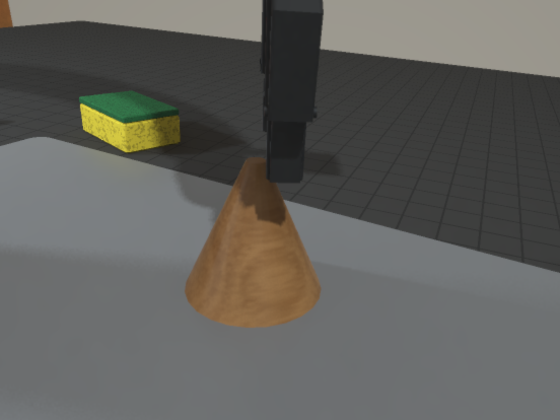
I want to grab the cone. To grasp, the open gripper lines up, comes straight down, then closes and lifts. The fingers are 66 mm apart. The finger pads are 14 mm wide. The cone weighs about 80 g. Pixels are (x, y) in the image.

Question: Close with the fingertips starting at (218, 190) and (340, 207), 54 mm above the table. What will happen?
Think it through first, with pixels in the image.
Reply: Way in: clear.
The fingers overlap it by 21 mm from their tips.
Width at the pads: 27 mm
Once gripped, the pads press on it about 25° from head-on.
Weight: about 80 g
Center of mass: (254, 252), 4 mm horizontally from the middle of where it's gripped
The pads can hold that.
Answer: It's held firmly, and lifts cleanly.
